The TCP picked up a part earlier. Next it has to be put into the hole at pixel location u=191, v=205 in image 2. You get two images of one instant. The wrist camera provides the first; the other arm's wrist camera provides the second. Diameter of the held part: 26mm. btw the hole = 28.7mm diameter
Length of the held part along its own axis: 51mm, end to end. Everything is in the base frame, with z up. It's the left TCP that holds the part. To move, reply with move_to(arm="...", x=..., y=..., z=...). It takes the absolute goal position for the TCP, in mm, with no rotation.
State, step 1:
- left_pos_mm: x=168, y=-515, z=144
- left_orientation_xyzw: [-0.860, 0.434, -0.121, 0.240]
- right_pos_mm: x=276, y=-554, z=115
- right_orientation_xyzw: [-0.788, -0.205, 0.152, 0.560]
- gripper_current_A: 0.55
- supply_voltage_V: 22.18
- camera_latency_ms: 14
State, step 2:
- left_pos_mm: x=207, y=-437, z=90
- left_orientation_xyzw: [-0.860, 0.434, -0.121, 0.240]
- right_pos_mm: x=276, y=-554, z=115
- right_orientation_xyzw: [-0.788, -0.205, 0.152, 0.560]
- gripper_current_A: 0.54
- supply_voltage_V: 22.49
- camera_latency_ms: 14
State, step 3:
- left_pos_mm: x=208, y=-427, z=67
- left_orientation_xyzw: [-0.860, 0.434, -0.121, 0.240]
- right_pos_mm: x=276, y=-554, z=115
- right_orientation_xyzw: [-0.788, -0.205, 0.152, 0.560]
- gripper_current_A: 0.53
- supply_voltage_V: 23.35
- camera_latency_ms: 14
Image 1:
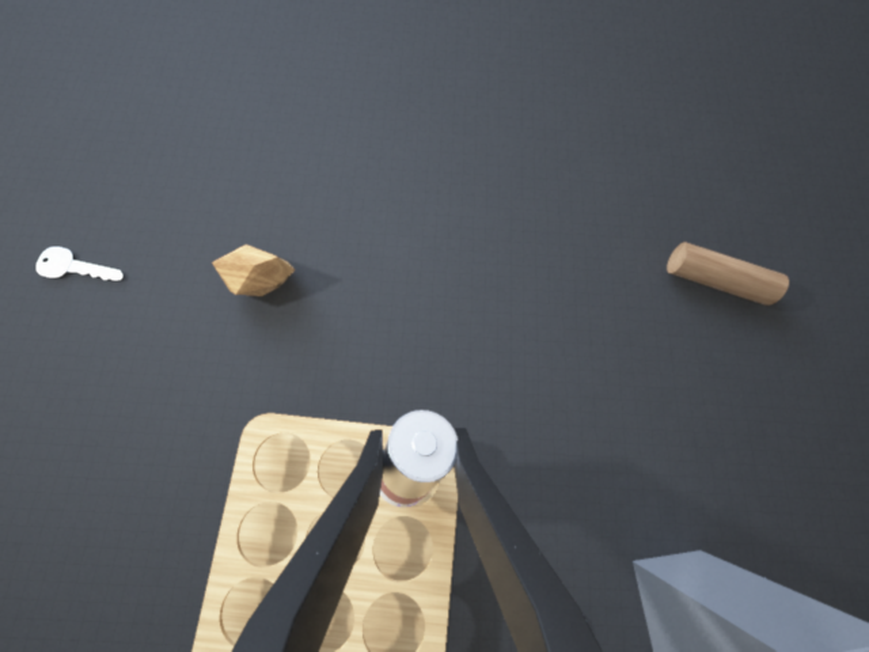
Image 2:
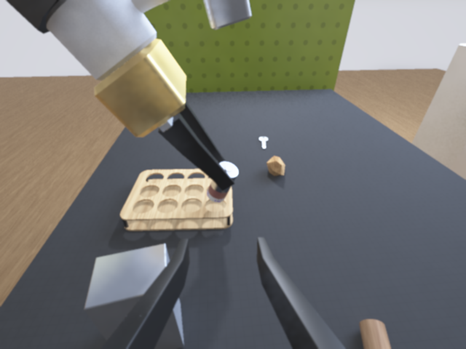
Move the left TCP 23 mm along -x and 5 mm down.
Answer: move_to(arm="left", x=185, y=-427, z=62)

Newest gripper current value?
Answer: 0.53 A
